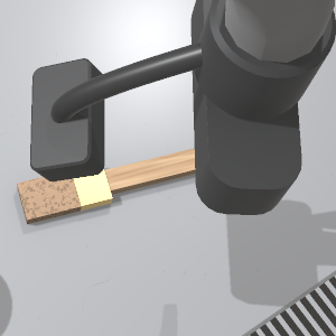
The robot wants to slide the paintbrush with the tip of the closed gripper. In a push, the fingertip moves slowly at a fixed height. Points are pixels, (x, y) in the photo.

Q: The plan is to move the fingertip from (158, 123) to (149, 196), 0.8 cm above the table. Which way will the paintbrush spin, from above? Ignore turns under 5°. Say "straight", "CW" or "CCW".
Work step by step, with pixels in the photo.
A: In the photo, it goes mostly down.
The center of mass is at (103, 183).
The push's line passes right of the center of mass.
Pushing down, right of the center of mass, turns it clockwise.
Answer: CW
